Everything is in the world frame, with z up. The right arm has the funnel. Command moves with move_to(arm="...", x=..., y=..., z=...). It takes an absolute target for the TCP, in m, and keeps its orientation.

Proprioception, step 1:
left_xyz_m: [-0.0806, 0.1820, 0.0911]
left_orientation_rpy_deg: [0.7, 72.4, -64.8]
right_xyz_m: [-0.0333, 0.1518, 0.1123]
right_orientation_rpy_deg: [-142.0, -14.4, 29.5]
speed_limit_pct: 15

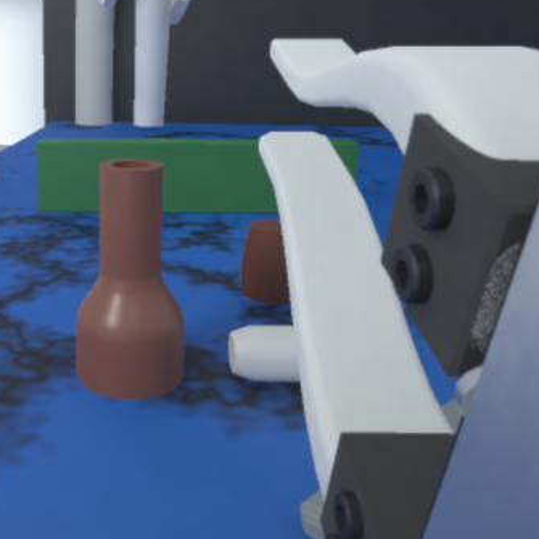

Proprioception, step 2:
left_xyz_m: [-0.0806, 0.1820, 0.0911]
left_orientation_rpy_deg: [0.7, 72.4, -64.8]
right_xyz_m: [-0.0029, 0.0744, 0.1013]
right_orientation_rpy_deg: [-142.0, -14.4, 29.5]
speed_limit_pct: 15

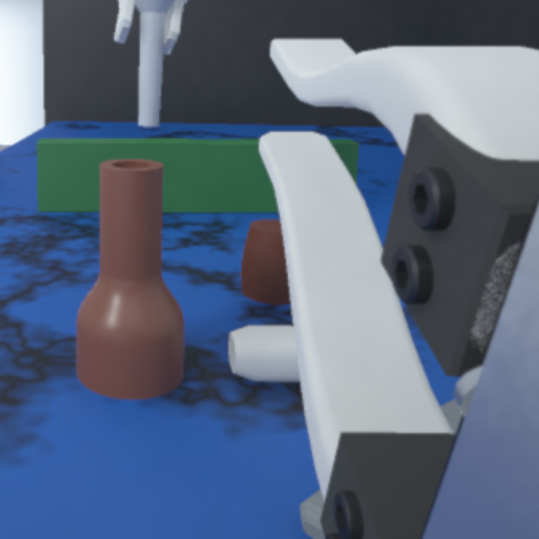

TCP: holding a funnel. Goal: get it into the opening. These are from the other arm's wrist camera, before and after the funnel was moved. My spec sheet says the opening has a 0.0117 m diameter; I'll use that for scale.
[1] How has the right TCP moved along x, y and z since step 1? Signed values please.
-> [0.0304, -0.0774, -0.0110]
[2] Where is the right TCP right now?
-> [-0.0029, 0.0744, 0.1013]
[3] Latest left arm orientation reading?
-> [0.7, 72.4, -64.8]
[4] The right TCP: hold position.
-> move_to(arm="right", x=-0.0029, y=0.0744, z=0.1013)
